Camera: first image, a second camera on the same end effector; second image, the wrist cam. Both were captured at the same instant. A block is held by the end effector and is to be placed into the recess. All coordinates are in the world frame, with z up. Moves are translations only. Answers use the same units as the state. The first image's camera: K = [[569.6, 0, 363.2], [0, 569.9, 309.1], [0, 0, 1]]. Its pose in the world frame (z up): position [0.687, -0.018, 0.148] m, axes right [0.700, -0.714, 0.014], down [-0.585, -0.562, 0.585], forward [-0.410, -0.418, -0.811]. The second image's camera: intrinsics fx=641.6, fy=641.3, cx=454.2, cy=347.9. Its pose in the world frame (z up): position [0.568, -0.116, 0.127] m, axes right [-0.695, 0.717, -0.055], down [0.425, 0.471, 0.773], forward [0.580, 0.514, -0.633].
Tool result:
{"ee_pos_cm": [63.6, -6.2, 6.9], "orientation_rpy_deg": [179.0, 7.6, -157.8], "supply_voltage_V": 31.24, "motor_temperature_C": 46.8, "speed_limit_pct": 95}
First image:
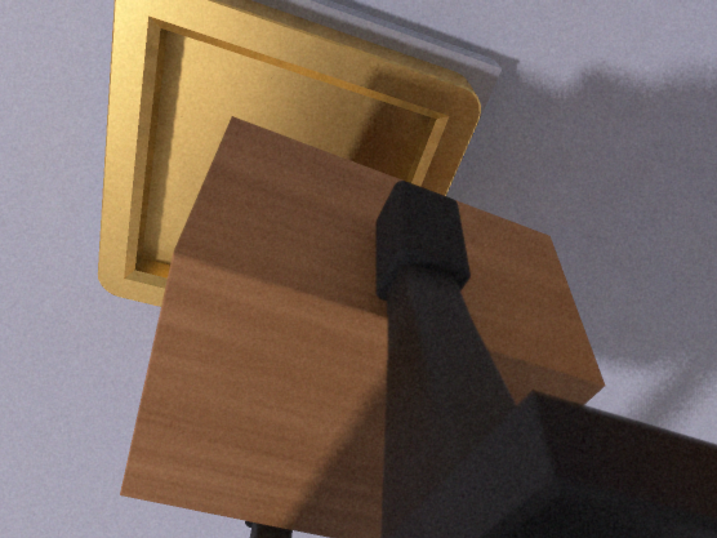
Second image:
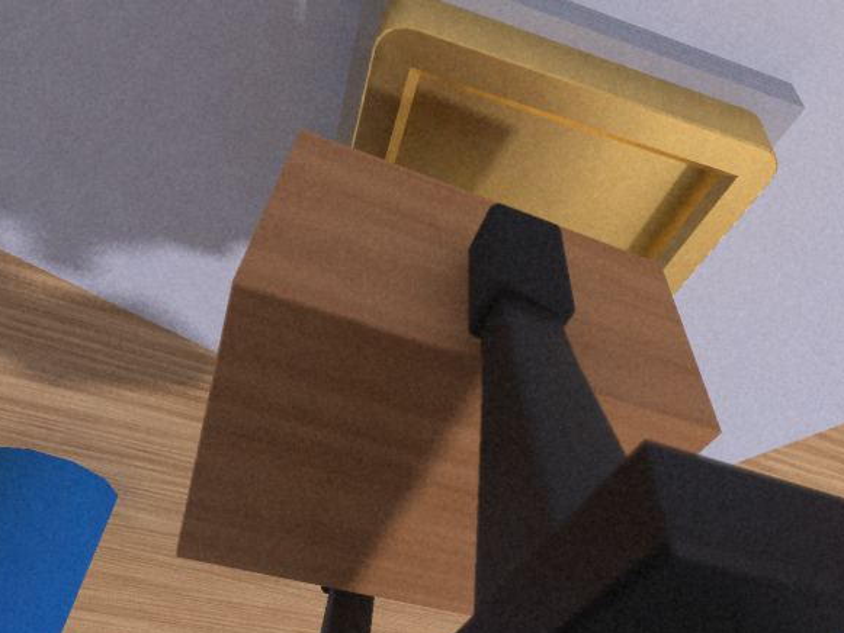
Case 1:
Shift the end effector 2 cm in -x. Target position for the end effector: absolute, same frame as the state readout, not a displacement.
[61.6, -6.2, 6.9]
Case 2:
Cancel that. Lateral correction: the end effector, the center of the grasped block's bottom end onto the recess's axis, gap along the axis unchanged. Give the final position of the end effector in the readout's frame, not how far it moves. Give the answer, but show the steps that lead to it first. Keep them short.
Now at [63.6, -6.2, 6.9]
Move by [-0.7, 1.7, 0.0]
x: 63.6 - 0.7 = 62.9
y: -6.2 + 1.7 = -4.5
z: 6.9 + 0.0 = 6.9
Final answer: [62.9, -4.5, 6.9]
